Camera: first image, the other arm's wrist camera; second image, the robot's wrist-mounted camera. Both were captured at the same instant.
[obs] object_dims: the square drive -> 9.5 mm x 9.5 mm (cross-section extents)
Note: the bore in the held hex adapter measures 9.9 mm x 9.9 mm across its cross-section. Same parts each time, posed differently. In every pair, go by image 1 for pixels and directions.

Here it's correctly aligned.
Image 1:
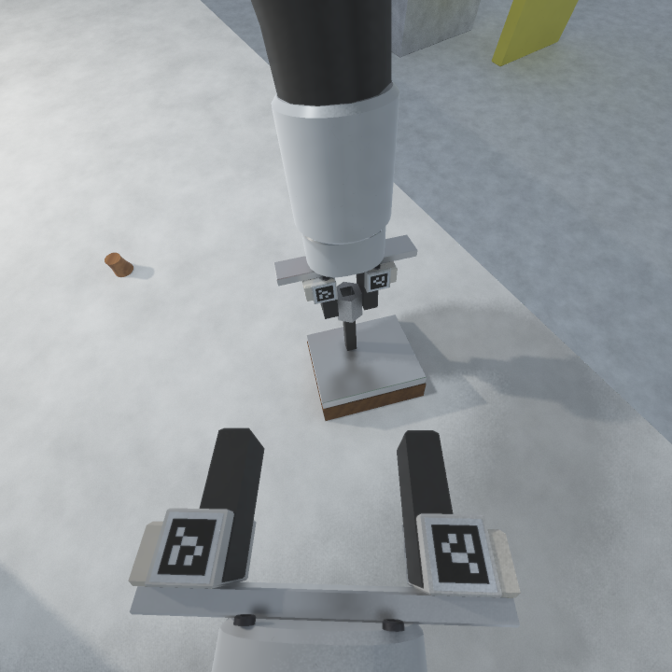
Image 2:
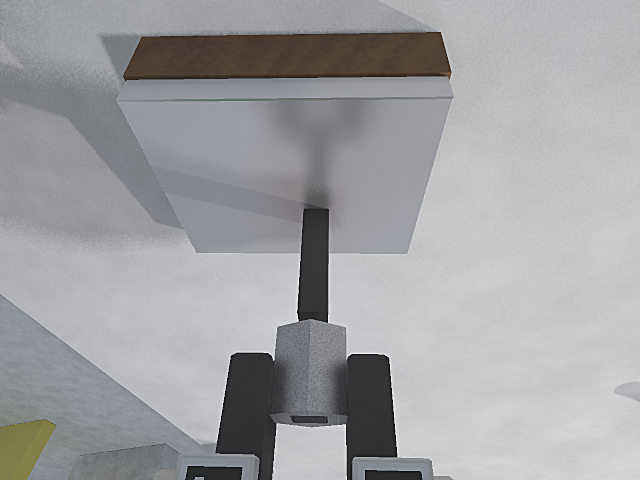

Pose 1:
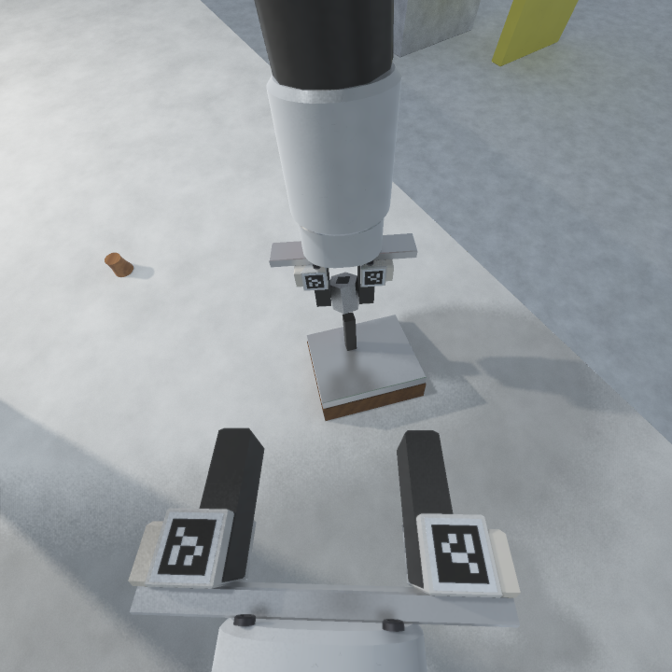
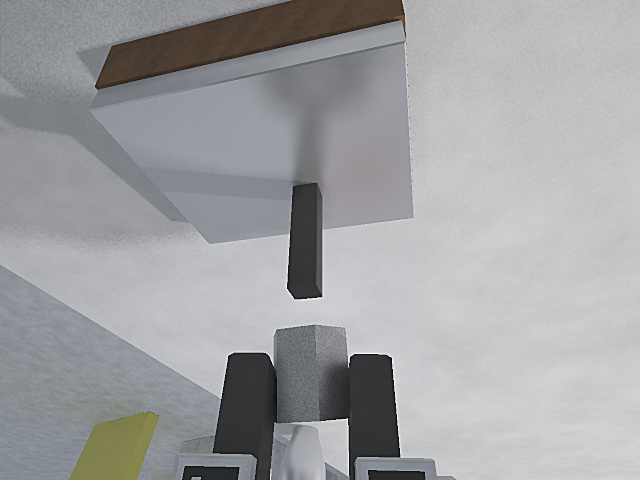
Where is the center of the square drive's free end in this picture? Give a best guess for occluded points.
[348, 317]

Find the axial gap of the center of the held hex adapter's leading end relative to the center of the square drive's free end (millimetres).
12.2

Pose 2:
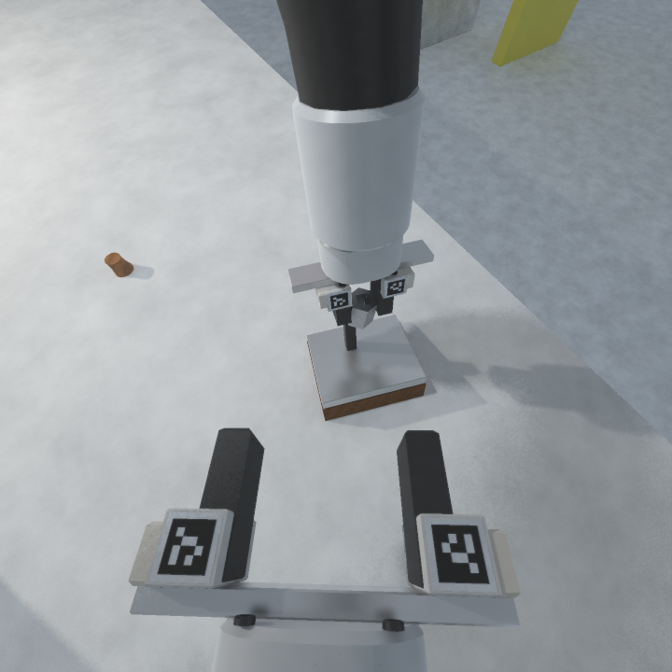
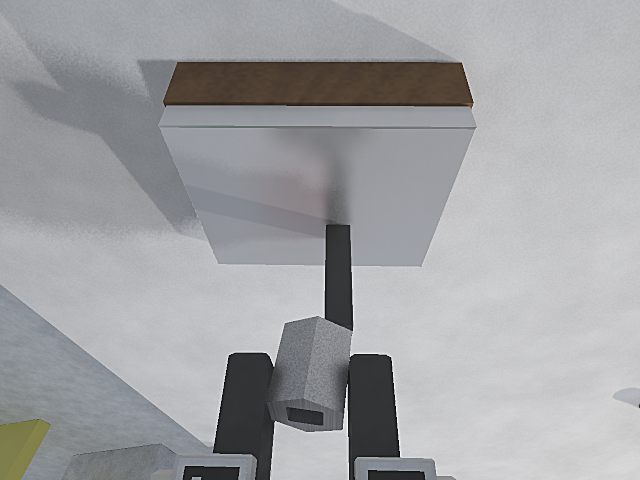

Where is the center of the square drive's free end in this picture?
[348, 317]

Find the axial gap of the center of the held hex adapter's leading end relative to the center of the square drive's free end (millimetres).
4.9

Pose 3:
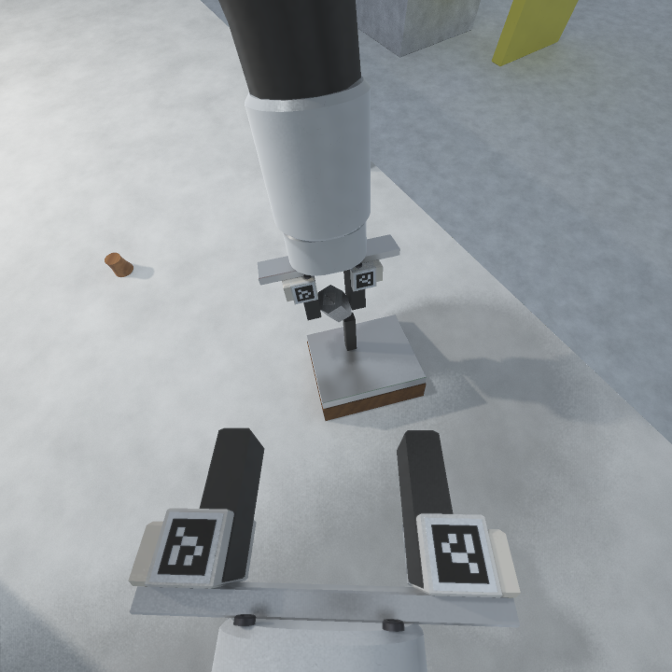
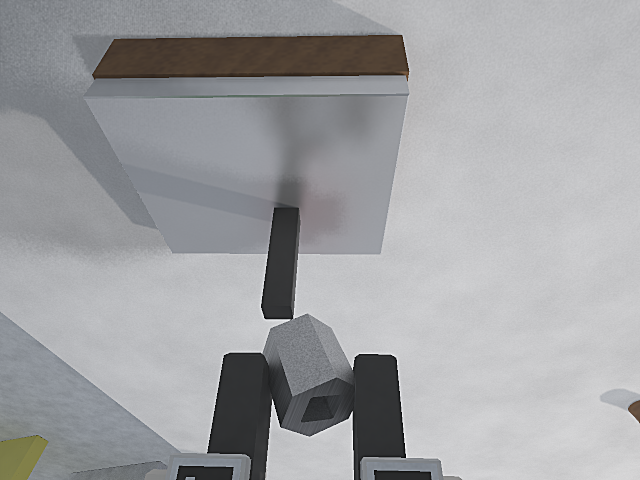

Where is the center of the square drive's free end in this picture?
[348, 317]

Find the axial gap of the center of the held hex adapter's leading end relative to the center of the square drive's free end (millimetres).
7.8

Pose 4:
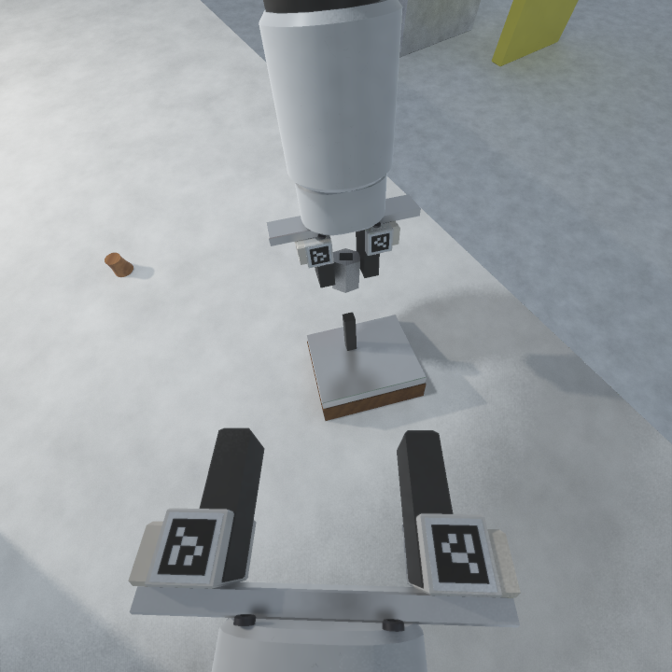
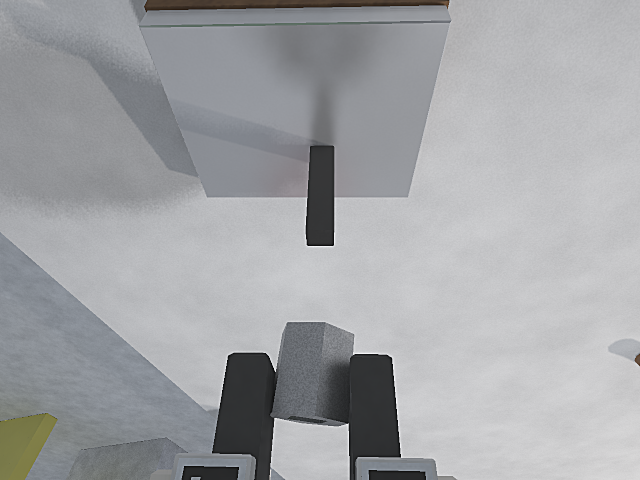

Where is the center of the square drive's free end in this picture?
[348, 317]

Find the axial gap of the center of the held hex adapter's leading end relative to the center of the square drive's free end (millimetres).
30.7

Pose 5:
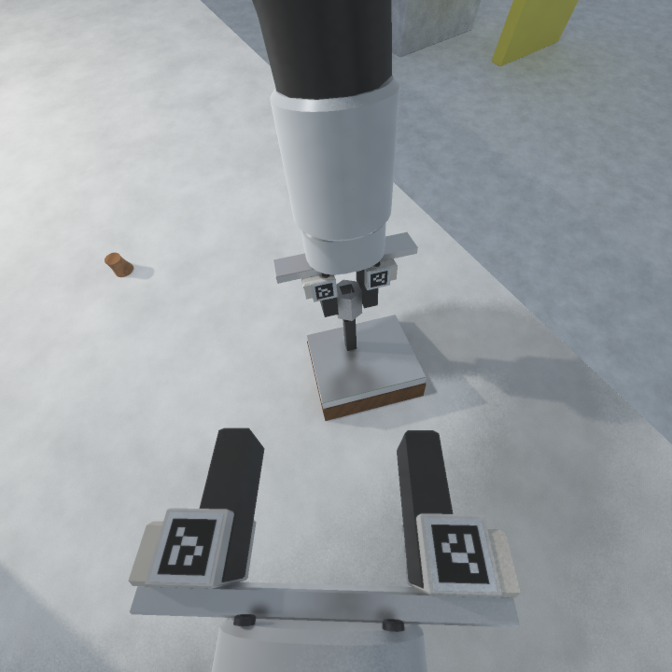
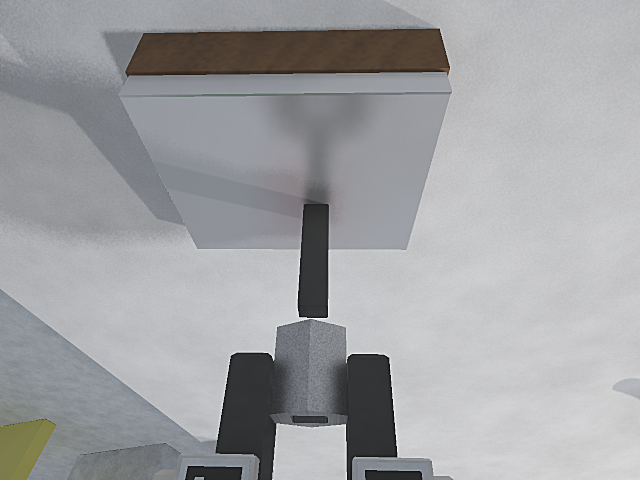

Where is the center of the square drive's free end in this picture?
[348, 317]

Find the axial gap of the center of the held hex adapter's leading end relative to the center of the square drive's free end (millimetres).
7.4
